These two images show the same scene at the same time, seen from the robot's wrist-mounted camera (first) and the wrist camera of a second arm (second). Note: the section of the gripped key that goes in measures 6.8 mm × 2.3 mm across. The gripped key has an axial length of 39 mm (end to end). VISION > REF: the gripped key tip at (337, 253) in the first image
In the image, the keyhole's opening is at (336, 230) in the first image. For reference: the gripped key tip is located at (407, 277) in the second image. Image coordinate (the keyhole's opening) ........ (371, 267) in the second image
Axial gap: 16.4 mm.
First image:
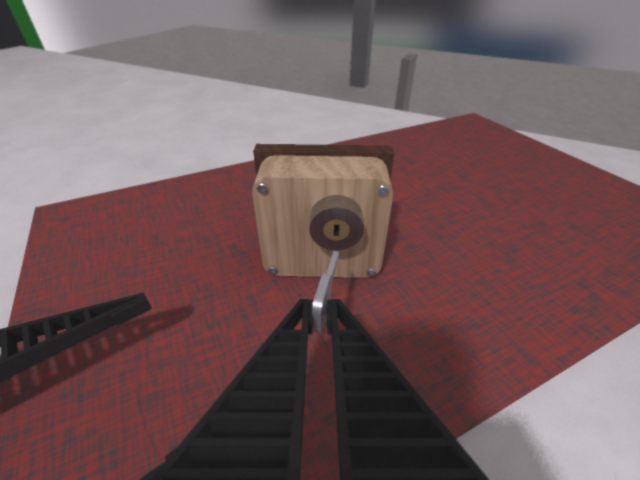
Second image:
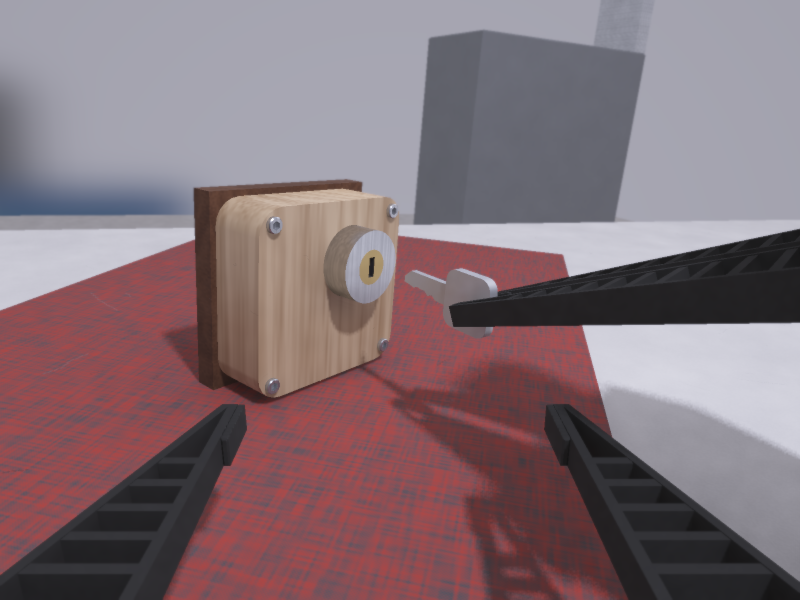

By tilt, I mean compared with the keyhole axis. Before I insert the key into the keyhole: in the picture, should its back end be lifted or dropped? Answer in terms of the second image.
Lifted
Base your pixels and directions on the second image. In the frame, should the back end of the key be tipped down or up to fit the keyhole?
up
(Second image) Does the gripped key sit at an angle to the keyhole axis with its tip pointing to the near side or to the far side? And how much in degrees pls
11° to the far side
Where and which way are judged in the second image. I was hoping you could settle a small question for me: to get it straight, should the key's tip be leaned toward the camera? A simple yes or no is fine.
Yes
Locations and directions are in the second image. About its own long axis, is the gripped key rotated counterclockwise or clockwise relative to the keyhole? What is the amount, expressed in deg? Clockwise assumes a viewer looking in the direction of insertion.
0°
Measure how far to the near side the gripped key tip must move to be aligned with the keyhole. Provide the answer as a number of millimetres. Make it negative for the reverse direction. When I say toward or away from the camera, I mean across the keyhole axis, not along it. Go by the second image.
0.1
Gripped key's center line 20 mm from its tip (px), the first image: (327, 285)
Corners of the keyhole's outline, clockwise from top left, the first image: (333, 224), (339, 224), (339, 236), (333, 235)
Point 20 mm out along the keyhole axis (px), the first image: (336, 258)
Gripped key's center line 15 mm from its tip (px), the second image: (437, 289)
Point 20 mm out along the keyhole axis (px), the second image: (415, 280)
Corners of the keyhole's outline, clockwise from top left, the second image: (369, 257), (374, 256), (373, 276), (368, 277)
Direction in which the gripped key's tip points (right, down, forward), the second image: [-0.62, -0.29, 0.73]
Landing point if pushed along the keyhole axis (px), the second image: (371, 267)
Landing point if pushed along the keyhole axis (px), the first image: (336, 230)
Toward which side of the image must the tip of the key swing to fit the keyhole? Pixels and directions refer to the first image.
Left
